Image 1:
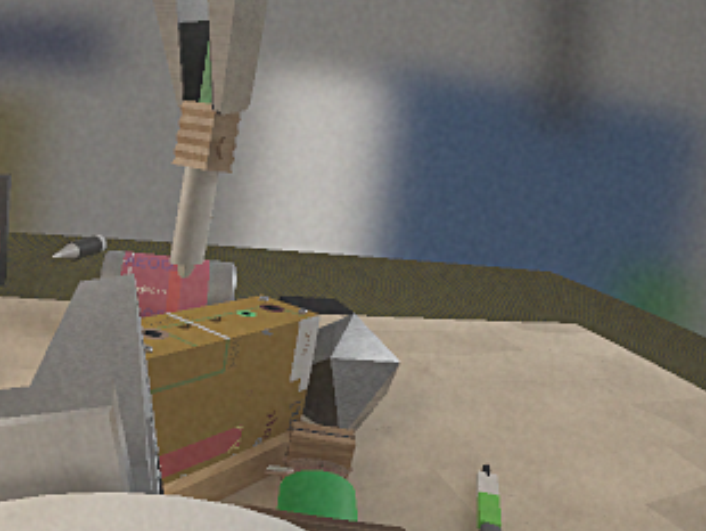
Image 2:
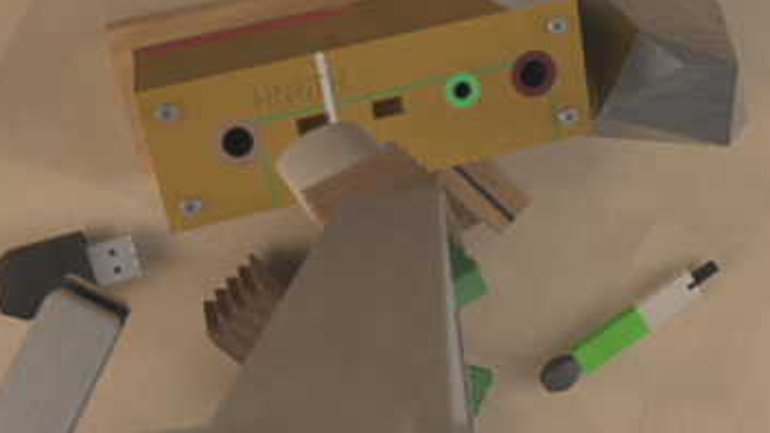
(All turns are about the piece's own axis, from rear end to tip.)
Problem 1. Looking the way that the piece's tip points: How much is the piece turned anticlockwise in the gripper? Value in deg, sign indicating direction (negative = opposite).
13
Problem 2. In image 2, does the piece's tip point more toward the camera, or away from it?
away
